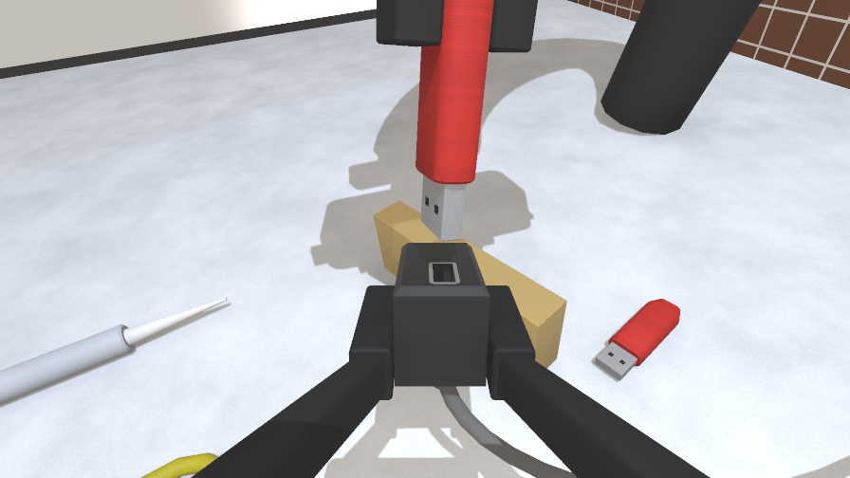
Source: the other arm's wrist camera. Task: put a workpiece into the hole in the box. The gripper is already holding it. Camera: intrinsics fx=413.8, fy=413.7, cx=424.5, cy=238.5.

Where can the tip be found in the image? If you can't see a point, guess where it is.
(439, 230)
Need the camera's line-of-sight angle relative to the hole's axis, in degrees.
70°
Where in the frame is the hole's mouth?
(443, 272)
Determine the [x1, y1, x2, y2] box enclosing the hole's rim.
[432, 263, 456, 282]
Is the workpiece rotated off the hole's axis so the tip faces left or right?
left
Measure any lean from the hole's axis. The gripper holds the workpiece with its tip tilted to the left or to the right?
The tip is tilted to the left.
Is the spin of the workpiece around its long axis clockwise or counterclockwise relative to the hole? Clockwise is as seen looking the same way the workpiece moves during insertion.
counterclockwise
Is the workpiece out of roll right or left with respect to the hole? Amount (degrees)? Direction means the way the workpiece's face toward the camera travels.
right, 21°
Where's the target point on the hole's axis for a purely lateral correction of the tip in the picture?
(444, 226)
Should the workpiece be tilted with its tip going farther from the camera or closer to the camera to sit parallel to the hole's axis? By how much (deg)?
closer, 7°
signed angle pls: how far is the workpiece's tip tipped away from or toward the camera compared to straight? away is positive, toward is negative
+7°
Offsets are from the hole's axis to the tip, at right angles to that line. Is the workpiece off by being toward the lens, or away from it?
Toward the lens, 3.5 mm.
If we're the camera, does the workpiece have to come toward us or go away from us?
away from us
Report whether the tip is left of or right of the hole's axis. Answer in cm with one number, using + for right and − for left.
-0.09
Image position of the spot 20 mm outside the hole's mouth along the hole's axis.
(444, 184)
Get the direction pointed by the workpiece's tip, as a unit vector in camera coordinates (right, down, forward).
[-0.06, 0.92, 0.39]
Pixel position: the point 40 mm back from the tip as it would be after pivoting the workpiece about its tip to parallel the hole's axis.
(441, 22)
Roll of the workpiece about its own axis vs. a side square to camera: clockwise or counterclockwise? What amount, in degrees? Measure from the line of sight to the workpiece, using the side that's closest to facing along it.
counterclockwise, 24°
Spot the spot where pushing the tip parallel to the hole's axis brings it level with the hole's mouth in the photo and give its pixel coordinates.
(439, 277)
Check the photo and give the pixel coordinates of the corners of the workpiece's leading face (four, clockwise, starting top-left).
(420, 221), (438, 219), (461, 240), (440, 242)
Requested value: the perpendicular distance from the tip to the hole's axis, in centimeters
0.36 cm
